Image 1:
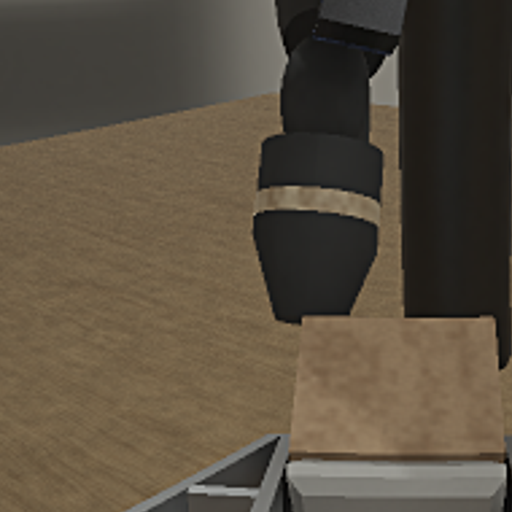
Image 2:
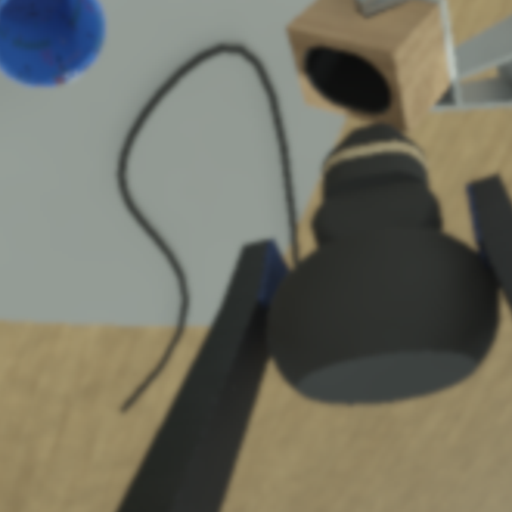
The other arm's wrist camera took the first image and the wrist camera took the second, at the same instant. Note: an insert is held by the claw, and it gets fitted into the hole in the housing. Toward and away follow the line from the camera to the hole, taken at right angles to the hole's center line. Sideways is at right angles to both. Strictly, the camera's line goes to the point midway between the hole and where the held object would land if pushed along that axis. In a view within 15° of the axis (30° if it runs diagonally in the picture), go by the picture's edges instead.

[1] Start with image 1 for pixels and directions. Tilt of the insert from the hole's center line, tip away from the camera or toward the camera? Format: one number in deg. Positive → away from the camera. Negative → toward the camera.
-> 34.8
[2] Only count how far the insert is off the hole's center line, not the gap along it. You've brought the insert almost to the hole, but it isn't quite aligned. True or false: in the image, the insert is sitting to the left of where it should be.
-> True
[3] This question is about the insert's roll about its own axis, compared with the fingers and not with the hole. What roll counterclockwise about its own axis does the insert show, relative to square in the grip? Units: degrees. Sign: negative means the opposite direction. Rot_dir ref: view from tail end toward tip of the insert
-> -8.0
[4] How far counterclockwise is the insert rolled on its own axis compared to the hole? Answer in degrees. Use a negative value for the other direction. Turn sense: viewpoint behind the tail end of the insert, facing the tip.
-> 3.1
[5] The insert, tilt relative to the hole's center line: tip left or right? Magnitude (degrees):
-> 0.9 deg left
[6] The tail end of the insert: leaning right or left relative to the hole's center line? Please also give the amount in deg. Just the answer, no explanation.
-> 0.9 deg right
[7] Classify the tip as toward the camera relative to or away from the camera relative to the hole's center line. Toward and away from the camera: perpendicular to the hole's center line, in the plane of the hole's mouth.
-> Toward
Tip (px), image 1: [309, 321]
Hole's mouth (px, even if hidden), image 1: [399, 388]
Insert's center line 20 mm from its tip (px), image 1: [322, 168]
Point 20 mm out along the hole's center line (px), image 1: [401, 275]
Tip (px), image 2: [372, 140]
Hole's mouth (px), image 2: [345, 81]
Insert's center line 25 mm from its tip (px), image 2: [376, 215]
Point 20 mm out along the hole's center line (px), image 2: [292, 135]
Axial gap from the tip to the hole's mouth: 4.5 mm
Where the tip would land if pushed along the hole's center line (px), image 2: [383, 127]
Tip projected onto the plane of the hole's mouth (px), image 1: [307, 349]
